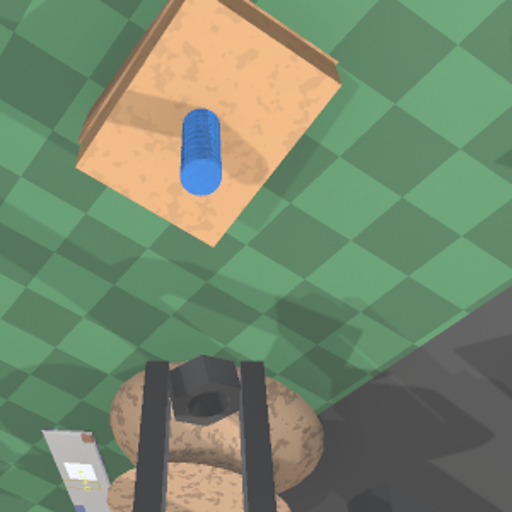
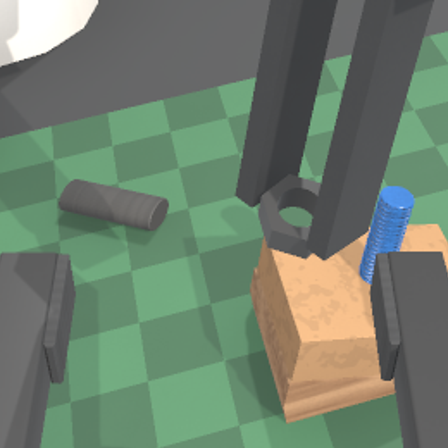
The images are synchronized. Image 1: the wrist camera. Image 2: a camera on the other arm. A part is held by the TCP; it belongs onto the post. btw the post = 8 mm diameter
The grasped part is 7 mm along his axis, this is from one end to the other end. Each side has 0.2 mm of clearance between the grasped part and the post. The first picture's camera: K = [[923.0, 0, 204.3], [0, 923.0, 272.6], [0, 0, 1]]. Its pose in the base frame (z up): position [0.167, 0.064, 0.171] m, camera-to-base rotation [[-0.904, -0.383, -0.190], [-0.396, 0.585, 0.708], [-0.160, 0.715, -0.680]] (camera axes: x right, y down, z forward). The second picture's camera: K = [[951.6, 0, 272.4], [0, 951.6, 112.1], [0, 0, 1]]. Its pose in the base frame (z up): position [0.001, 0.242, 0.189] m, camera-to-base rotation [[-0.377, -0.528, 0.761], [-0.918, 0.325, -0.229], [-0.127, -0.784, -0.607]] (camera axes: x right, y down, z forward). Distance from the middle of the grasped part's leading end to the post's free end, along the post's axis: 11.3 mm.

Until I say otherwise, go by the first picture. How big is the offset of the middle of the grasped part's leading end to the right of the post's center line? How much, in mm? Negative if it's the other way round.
0.4
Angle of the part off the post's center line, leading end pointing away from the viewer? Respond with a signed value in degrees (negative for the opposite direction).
-15
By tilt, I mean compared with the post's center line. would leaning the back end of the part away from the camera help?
no
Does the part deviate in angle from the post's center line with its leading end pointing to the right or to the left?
Left
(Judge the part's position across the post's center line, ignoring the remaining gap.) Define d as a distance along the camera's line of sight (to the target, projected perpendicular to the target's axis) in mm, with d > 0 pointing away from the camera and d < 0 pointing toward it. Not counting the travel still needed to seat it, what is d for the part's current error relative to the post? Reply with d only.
37.7
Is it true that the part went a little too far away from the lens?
Yes
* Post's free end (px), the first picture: [200, 177]
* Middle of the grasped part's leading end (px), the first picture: [201, 376]
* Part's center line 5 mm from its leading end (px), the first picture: [206, 397]
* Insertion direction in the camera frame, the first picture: [0.00, -0.54, 0.84]
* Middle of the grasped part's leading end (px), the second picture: [294, 225]
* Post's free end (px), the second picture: [397, 196]
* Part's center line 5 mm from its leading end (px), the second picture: [298, 212]
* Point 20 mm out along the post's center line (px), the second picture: [419, 122]
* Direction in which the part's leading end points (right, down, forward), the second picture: [-0.12, 0.60, 0.79]
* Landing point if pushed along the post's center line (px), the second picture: [285, 269]
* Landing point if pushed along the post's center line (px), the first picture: [201, 341]
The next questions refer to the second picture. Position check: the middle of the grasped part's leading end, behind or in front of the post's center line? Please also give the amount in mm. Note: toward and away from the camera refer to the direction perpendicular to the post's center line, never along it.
32.8 mm in front
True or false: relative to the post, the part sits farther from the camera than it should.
False
